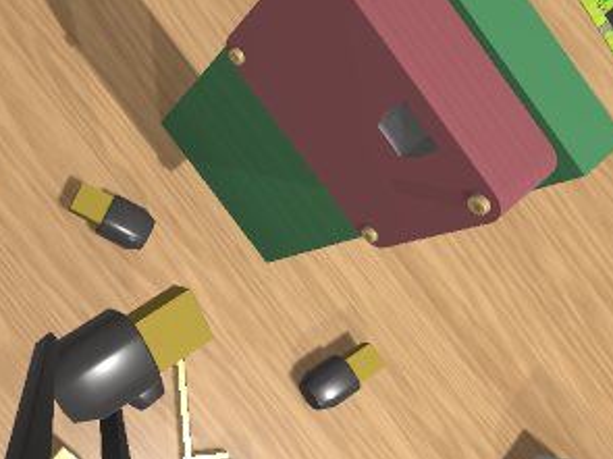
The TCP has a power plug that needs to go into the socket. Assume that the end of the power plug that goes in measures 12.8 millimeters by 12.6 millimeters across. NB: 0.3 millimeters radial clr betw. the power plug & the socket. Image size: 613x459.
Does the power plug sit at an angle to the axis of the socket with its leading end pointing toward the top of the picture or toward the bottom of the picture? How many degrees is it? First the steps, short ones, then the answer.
Leading end at (189, 309)
30 mm back along its center line: (76, 381)
If it were straight, that would be at (84, 394)
The difference has a component of 14.9 px toward the top of the picture
At about 4.66 px/mm, that's 14.9 / 4.66 = 3.2 mm
Its tail end leans asin(3.2 / 30) = 6° that way, so its leading end points toward the bottom of the picture
Answer: down, 6°

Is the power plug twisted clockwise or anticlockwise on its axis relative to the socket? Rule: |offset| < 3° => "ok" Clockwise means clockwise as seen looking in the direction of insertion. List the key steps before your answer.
Across its leading end, its midline runs from (177, 284) to (200, 332)
Matched to the socket, that would run from (174, 284) to (203, 333)
So it's rolled about 15° clockwise
Answer: clockwise

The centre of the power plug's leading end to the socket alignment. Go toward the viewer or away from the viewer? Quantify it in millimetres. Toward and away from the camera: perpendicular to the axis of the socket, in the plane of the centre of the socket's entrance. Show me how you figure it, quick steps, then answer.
Leading end at (189, 309), socket at (405, 133)
Gap along the axis ≈ 65.9 mm
Pushed straight in, it lands at (402, 134)
Its miss has a component of 2.0 px away from the viewer
Scale that way ≈ 2.71 px/mm
Offset = 2.0 / 2.71 = 0.7 mm
Answer: toward, 0.7 mm

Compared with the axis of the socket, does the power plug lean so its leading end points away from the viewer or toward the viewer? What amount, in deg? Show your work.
If it were straight, the power plug would be seen about 75° from end-on
It's seen about 71° from end-on
Its tail end leans 75 - 71 = 4° toward the viewer, so its leading end points away from the viewer
Answer: away, 4°
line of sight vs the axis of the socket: 56°
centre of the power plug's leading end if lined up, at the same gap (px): (190, 309)
